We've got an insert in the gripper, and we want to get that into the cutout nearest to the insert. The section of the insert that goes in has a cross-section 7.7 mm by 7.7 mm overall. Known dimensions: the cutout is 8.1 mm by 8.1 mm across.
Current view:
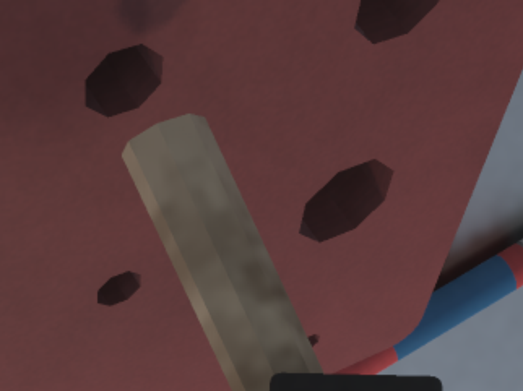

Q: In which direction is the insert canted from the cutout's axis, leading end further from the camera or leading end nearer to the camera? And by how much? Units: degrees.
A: 19.2° nearer

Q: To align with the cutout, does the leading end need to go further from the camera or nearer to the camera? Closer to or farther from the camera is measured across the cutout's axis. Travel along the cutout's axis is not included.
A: Further

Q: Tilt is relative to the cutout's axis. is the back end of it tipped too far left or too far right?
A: left

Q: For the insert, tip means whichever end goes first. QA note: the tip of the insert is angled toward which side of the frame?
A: Right

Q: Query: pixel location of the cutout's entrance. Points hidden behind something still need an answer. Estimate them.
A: (124, 81)

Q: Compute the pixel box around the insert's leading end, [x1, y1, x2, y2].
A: [122, 114, 203, 157]

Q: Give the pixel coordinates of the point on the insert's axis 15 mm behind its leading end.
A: (233, 285)

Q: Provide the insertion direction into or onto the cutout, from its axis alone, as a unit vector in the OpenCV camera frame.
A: [-0.54, -0.79, 0.29]

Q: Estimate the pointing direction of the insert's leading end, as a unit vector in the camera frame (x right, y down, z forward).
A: [-0.42, -0.91, -0.05]

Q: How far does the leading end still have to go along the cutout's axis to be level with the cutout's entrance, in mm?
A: 8.4 mm

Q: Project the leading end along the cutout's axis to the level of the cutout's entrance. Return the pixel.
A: (118, 72)

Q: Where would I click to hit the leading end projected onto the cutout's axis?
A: (168, 144)
